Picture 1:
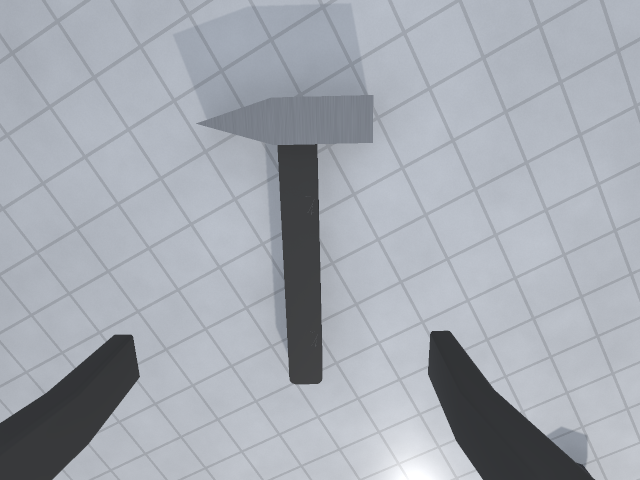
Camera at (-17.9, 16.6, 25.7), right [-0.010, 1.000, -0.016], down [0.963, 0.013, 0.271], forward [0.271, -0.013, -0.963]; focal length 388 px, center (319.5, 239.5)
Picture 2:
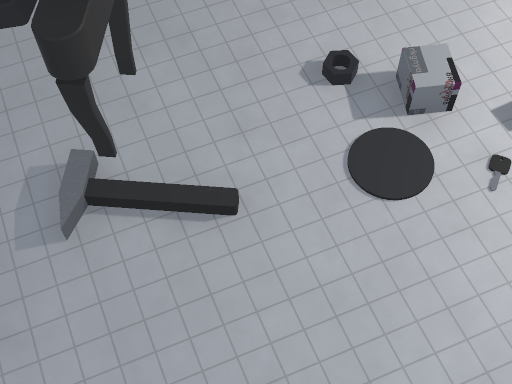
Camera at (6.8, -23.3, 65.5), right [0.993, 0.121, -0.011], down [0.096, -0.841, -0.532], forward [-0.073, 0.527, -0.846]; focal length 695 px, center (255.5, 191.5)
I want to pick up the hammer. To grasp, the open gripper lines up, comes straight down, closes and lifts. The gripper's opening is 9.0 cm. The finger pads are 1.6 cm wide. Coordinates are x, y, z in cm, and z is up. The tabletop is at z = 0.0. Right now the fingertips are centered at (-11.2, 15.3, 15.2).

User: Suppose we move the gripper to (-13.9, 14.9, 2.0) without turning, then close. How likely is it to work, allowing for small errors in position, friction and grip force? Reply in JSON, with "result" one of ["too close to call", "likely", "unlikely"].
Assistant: {"result": "too close to call"}

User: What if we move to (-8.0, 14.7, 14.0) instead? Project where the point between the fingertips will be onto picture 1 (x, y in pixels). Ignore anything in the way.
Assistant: (270, 413)

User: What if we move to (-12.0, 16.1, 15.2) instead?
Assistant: (309, 333)

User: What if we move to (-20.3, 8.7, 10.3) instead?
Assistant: (114, 61)

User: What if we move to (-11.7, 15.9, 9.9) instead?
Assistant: (309, 278)
